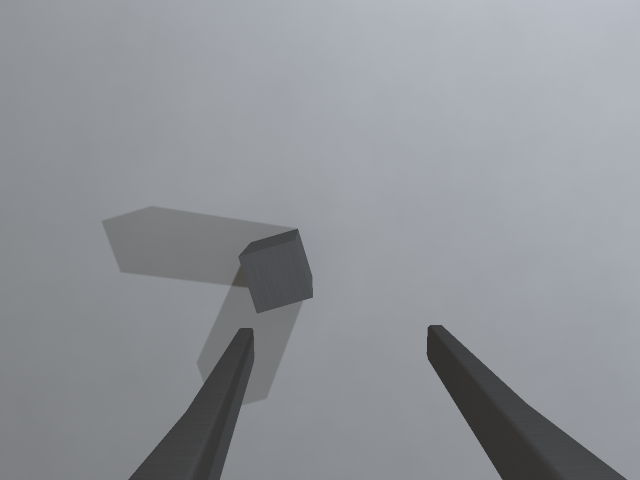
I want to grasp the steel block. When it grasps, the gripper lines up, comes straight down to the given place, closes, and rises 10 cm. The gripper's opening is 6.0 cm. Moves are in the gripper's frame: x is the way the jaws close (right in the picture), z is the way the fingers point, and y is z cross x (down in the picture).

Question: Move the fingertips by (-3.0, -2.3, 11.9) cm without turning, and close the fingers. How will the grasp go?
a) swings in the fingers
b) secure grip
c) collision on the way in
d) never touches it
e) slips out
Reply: e

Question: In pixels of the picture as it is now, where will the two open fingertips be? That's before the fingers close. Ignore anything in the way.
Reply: (228, 232) and (326, 231)

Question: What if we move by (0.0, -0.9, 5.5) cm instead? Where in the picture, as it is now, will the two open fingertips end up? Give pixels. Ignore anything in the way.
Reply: (268, 278) and (395, 277)

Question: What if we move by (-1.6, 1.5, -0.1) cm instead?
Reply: (208, 386) and (381, 382)

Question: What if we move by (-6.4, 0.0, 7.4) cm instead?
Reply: (146, 289) and (263, 287)

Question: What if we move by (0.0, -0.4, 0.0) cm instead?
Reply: (253, 332) and (427, 329)

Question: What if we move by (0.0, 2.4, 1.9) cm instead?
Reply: (262, 383) and (412, 380)

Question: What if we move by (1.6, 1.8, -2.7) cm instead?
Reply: (297, 439) and (504, 435)

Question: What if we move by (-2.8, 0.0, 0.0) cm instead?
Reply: (171, 345) and (346, 342)

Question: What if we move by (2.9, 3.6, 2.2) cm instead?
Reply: (333, 404) and (478, 401)
